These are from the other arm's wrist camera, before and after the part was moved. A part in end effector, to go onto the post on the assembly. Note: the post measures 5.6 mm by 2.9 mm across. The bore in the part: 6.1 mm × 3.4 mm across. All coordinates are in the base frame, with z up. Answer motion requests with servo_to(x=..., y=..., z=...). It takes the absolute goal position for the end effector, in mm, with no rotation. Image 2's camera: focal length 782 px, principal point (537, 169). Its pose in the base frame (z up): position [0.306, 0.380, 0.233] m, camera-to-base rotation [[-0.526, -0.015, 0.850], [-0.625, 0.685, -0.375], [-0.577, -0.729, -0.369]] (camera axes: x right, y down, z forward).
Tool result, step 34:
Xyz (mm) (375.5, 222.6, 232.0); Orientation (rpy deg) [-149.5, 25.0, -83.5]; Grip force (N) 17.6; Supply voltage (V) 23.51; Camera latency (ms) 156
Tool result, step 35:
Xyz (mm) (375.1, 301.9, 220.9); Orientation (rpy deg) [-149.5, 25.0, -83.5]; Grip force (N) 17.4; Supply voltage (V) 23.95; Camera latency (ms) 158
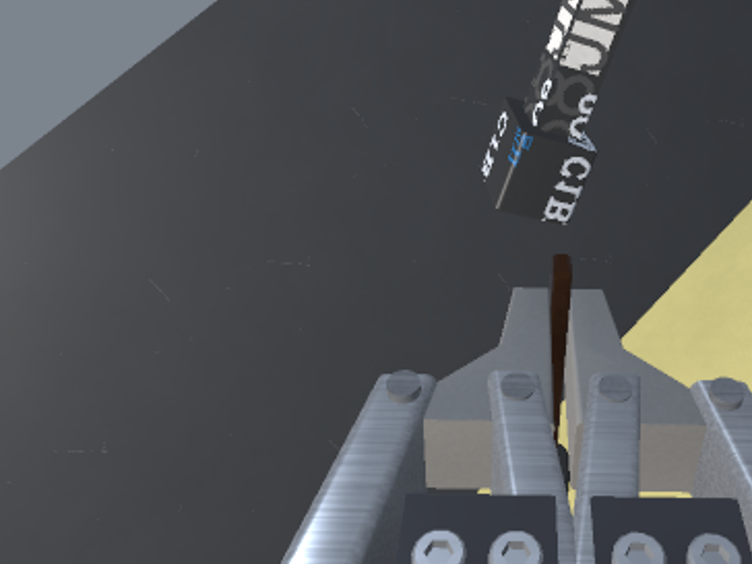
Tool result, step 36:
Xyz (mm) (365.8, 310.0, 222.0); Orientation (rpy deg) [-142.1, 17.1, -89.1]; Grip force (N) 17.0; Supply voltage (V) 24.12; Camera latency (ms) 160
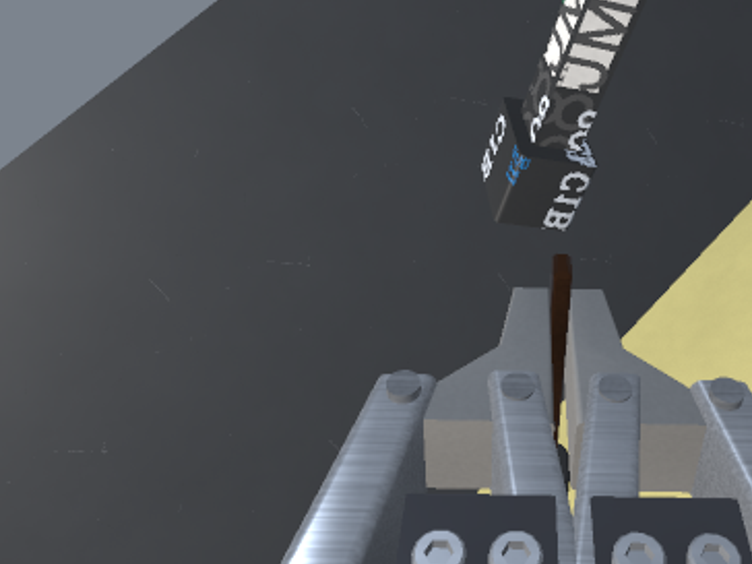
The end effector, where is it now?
(365.8, 310.0, 222.0)
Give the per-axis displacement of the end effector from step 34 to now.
(-9.7, 87.4, -10.0)
